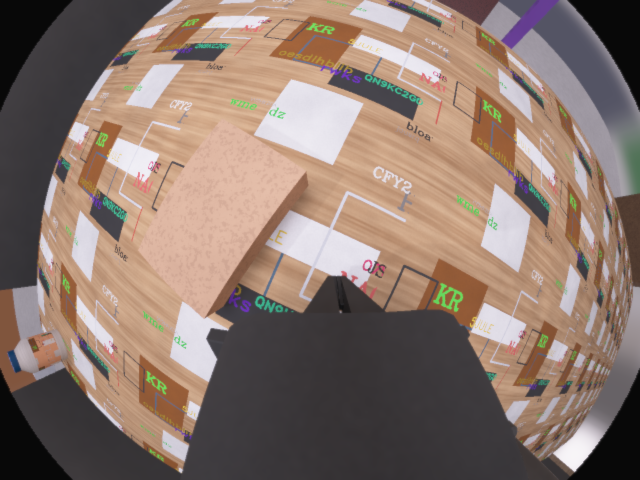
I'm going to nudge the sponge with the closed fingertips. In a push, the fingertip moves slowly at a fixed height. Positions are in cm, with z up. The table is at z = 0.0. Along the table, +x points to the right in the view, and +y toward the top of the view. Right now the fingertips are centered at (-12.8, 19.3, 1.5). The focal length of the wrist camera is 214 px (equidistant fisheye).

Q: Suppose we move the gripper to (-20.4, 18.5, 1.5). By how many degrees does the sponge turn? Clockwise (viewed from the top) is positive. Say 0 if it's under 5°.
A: 17

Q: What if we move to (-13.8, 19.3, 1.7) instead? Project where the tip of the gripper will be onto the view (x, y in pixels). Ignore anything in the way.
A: (317, 279)

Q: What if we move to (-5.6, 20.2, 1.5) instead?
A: (454, 256)

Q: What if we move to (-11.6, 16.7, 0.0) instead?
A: (353, 314)

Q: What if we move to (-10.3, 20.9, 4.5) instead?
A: (404, 246)
